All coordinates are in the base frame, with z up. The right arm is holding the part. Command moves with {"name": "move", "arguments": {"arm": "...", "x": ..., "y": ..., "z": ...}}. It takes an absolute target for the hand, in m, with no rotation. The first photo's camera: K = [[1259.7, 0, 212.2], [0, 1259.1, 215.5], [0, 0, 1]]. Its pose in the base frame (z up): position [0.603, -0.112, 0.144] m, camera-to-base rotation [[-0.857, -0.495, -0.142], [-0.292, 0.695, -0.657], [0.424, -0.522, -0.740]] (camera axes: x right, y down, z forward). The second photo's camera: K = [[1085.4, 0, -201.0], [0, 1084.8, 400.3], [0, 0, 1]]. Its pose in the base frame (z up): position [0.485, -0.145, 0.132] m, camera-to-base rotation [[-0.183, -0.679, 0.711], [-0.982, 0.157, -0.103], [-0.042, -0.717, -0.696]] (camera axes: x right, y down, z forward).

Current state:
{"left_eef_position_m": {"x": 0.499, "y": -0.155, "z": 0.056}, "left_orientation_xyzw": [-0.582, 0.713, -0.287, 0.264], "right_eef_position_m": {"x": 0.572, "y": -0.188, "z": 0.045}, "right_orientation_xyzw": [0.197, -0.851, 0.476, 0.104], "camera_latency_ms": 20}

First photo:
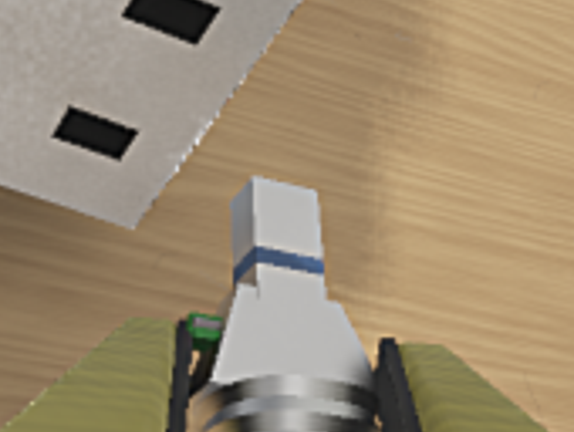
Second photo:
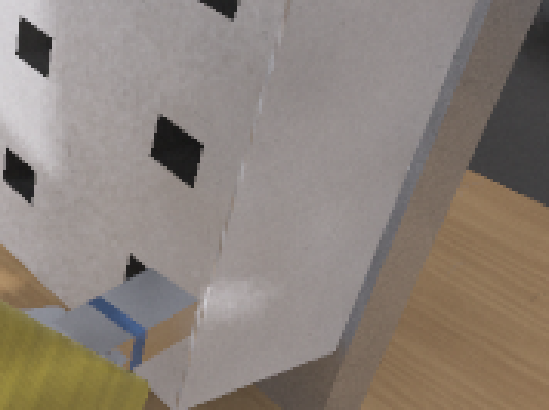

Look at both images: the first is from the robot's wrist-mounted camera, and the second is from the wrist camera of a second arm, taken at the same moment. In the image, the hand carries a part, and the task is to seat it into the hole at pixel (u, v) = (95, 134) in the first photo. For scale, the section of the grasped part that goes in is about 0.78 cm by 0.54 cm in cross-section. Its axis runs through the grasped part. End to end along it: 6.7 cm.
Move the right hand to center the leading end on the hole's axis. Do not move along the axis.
{"name": "move", "arguments": {"arm": "right", "x": 0.589, "y": -0.184, "z": 0.031}}

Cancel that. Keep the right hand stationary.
{"name": "move", "arguments": {"arm": "right", "x": 0.572, "y": -0.188, "z": 0.045}}
